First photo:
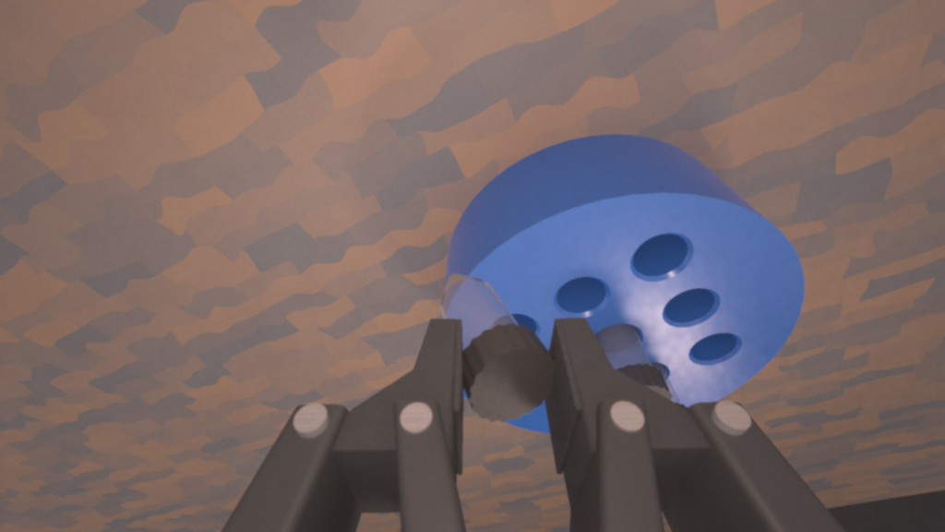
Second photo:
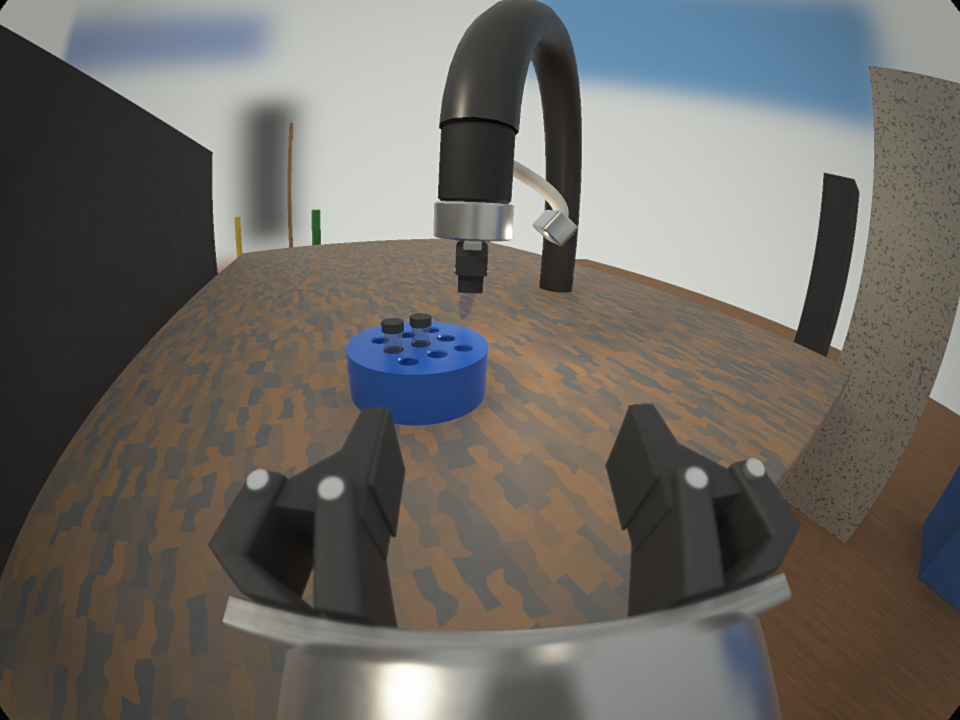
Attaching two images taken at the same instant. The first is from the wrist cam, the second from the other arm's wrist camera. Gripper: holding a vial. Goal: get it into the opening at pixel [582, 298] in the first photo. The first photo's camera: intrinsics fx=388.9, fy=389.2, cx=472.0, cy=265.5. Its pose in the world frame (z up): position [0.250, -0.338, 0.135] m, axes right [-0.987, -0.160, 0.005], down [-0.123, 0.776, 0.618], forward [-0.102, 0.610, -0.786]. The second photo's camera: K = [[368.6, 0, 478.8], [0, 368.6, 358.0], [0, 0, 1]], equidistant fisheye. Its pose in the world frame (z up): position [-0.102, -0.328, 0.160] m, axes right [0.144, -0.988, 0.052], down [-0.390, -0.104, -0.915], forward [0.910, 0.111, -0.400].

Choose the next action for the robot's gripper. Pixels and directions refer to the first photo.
Swing the vial's rear end 19 degrees left and 7 degrees farther from the camera, pivoting on its leading end. Shift the vial 37.0 mm right and 21.0 mm farther from the camera. Then push it straight in.
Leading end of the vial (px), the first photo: (454, 279)
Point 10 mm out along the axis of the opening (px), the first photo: (589, 320)
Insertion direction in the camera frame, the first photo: [0.00, -0.62, 0.79]
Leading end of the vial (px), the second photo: (462, 318)
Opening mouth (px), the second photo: (445, 338)
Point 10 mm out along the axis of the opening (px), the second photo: (446, 327)
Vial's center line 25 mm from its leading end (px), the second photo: (467, 297)
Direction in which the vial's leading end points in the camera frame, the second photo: [-0.23, 0.73, 0.64]
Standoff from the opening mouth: 6.3 mm
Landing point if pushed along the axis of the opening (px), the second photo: (462, 324)
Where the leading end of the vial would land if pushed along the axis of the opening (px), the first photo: (455, 265)
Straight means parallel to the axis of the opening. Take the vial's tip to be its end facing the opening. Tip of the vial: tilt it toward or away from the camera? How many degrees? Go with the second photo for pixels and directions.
Toward, 18°
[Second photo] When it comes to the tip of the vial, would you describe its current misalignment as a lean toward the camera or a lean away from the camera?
Away
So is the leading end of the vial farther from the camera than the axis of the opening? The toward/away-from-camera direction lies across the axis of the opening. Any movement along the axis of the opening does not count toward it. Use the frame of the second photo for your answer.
Yes
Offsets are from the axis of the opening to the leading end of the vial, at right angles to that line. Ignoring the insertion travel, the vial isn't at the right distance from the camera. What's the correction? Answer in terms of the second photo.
Bring it closer to the camera.
